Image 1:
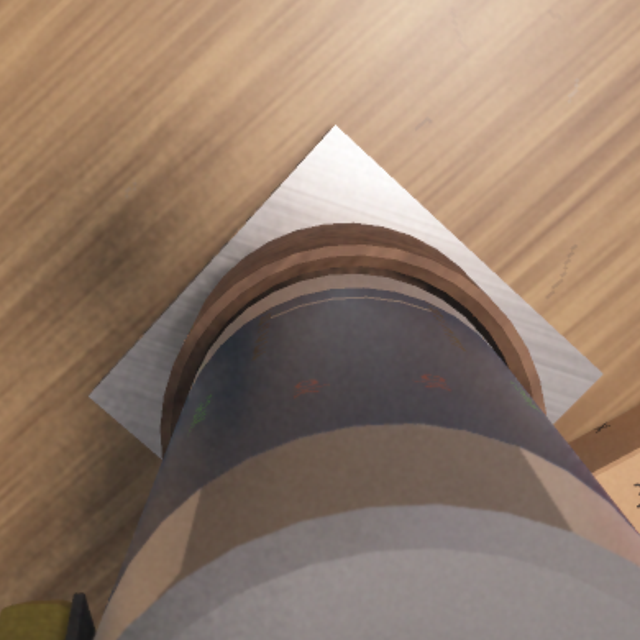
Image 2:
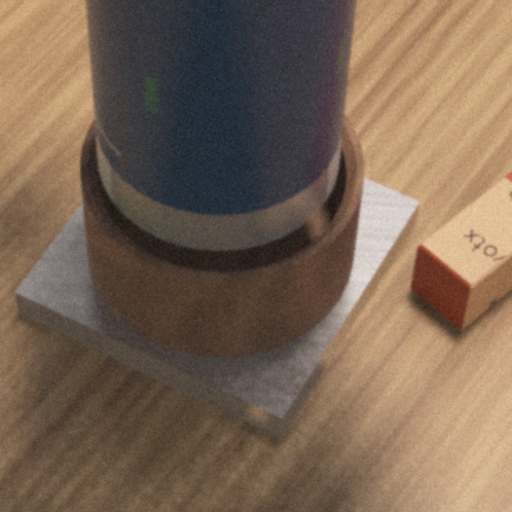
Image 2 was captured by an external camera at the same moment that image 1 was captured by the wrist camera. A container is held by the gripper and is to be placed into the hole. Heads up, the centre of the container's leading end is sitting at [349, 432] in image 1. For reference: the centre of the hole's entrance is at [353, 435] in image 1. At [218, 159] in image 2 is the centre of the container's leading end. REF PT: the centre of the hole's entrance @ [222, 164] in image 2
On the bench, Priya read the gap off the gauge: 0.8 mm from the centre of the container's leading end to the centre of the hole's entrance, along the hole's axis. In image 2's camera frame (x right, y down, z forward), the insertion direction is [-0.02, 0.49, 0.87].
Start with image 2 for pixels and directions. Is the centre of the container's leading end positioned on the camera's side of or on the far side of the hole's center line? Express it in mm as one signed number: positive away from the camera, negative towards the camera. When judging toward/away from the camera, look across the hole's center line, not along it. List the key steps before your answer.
Image 2: leading end at [218, 159], hole at [222, 164]
Image 1: leading end at [349, 432], hole at [353, 435]
Let g be the gap along the axis, d the offset away from image 2's camera, and s the offset to the right in image 2
s ≈ -0.8 mm
In image 2 it looks 1.0 mm out along the axis: 0.64 g + 0.77 d = 1.0
In image 1 it looks -0.6 mm out along the axis: 0.33 g - 0.87 d + 0.37 s = -0.6
Solving: g = 0.8 mm, d = 0.6 mm
Answer: 0.6
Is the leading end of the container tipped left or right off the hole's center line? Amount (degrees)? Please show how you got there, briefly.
Leading end at [218, 159]
30 mm back along its center line: [219, 59]
If it were straight, that would be at [219, 59]
The difference has a component of 0.2 px right
At about 5.09 px/mm, that's 0.2 / 5.09 = 0.0 mm
Its back end leans asin(0.0 / 30) = 0° that way
Answer: 0°
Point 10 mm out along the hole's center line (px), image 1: [357, 458]
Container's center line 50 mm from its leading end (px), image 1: [373, 590]
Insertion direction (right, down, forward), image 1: [0.00, -0.15, 0.99]
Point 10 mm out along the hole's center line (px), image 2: [222, 132]
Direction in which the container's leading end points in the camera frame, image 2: [-0.02, 0.49, 0.87]
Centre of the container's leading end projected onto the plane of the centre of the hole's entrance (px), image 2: [218, 162]
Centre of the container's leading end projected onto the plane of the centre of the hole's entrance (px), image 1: [349, 431]
